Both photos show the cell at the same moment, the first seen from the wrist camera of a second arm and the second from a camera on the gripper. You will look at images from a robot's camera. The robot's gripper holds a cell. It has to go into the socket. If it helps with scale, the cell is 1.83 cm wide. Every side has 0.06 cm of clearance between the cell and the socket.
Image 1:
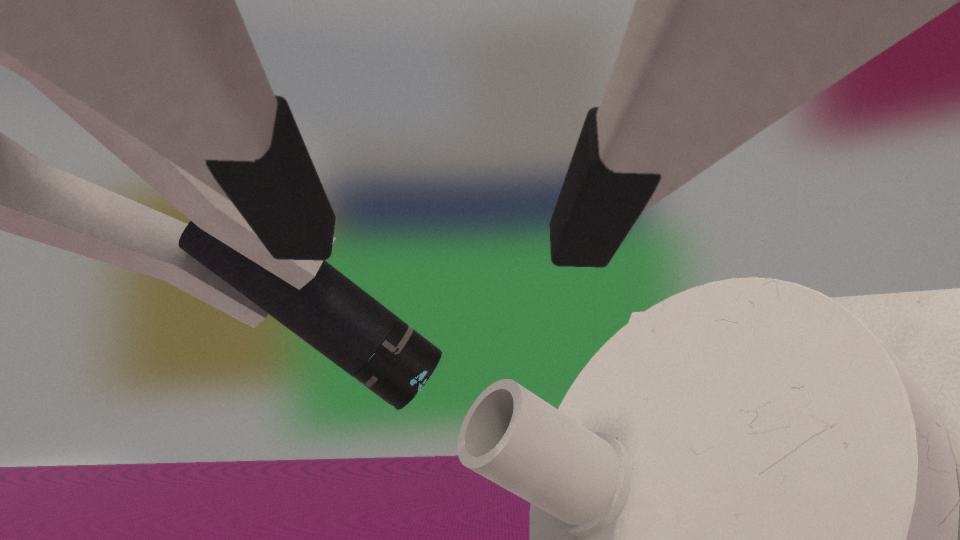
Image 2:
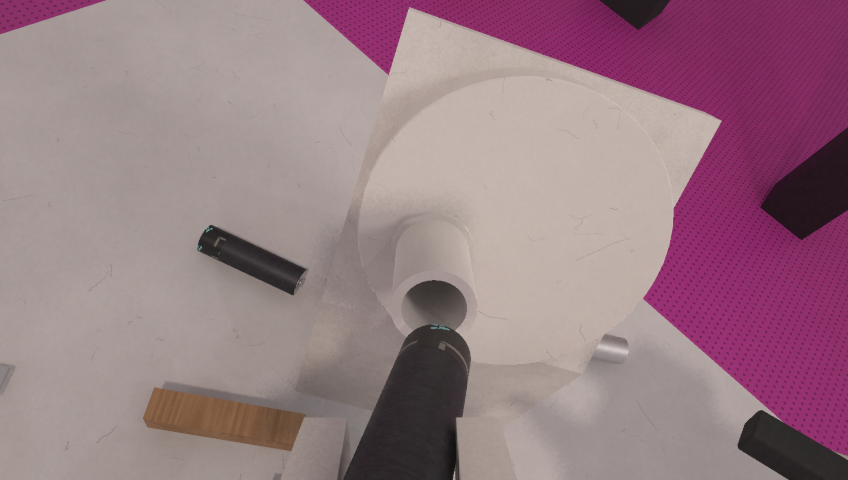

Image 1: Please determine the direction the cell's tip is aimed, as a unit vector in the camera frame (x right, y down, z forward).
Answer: [0.77, 0.62, 0.14]

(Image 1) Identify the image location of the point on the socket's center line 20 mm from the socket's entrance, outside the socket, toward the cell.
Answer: (430, 386)

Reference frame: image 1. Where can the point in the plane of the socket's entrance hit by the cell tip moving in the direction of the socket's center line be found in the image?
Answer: (488, 422)

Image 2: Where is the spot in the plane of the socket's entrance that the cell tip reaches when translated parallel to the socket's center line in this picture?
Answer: (434, 309)

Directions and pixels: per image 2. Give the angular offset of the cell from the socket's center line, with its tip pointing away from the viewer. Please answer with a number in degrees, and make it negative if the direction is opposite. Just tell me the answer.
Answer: 12

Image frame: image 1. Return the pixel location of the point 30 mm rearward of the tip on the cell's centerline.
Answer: (324, 307)

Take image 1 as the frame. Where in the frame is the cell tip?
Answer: (420, 380)

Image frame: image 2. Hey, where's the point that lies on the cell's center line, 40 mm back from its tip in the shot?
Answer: (410, 445)

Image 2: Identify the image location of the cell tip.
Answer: (435, 356)

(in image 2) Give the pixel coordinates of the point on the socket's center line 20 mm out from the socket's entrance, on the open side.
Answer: (435, 349)

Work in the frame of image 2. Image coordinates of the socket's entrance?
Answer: (434, 309)

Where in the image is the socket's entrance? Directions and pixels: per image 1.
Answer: (488, 421)

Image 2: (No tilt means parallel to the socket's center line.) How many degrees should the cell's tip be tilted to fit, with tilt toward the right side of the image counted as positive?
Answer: -8°

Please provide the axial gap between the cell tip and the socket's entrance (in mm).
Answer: 23.3 mm

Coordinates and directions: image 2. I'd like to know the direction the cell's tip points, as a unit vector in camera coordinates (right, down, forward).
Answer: [0.14, -0.23, 0.96]
